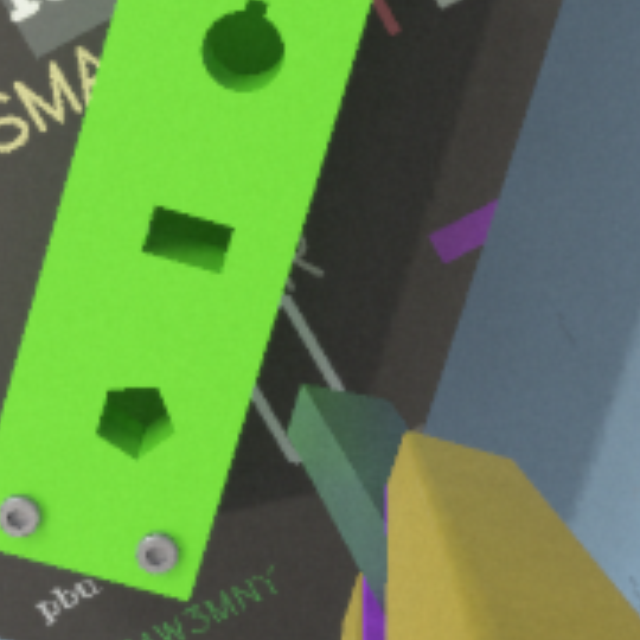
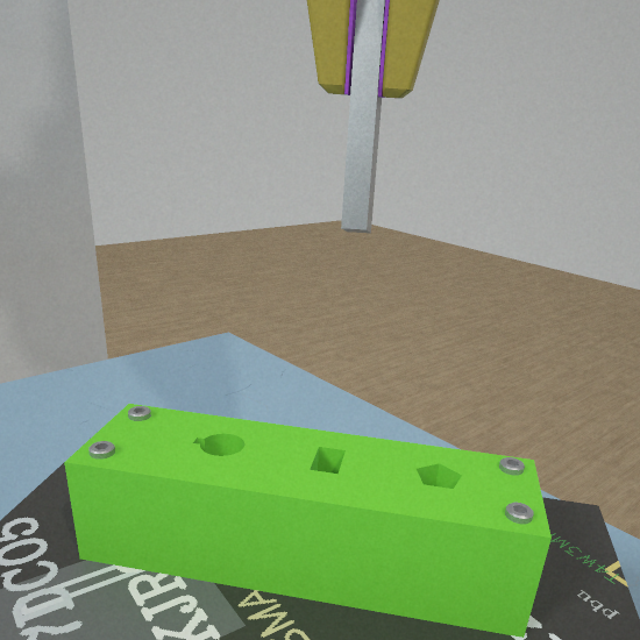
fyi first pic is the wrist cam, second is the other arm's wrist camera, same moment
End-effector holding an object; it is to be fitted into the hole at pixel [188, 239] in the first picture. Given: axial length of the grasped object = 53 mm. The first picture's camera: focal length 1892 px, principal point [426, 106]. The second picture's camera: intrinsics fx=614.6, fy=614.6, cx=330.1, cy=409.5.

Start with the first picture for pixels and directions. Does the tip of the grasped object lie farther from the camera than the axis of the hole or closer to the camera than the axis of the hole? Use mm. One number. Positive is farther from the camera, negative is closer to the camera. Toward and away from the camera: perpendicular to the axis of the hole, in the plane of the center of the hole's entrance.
+2.2
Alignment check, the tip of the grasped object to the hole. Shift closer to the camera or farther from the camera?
Closer
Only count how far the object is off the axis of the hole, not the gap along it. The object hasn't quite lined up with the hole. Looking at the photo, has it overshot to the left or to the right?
It has overshot to the right.
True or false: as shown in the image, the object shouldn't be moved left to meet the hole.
False
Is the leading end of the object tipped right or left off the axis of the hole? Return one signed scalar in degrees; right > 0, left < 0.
-14.4
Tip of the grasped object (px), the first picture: [338, 416]
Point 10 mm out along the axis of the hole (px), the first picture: [180, 262]
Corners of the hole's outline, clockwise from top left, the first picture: [154, 204], [235, 227], [221, 274], [141, 251]
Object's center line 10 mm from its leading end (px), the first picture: [363, 457]
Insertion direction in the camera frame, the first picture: [-0.04, -0.20, 0.98]
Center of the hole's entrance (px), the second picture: [328, 459]
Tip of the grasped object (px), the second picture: [356, 230]
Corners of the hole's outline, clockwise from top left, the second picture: [318, 446], [345, 450], [338, 473], [309, 469]
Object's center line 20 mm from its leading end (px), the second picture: [364, 130]
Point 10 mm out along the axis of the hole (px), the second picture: [330, 419]
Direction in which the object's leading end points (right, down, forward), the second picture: [-0.07, 0.97, 0.22]
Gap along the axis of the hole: 45.7 mm
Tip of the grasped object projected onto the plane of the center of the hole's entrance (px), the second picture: [342, 419]
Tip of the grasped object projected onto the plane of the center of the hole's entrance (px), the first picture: [342, 283]
